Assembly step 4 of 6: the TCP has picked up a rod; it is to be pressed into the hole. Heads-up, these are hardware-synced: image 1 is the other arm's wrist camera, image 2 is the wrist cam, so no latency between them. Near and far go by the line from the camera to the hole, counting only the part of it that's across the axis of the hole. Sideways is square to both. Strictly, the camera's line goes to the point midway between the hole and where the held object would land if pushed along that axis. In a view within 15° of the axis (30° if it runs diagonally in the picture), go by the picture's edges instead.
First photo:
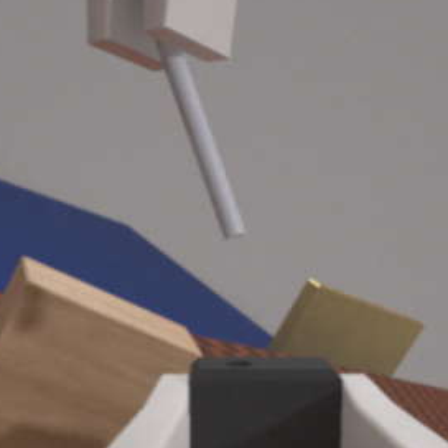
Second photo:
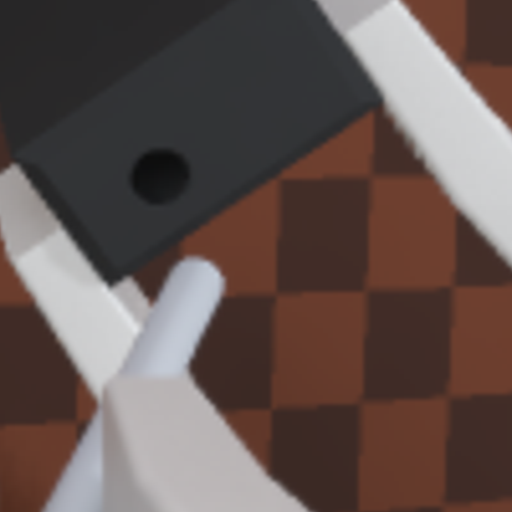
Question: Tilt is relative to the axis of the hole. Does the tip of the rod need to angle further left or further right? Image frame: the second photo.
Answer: Further left
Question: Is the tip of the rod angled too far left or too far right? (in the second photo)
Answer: Too far right
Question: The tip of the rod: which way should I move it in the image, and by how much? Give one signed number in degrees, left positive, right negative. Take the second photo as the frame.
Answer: 20.8°
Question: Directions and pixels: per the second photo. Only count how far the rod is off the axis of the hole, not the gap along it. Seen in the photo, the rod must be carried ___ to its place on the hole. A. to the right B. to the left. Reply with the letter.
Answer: A
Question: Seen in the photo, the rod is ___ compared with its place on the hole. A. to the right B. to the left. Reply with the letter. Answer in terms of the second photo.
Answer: B
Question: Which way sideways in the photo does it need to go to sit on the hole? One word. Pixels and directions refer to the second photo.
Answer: right
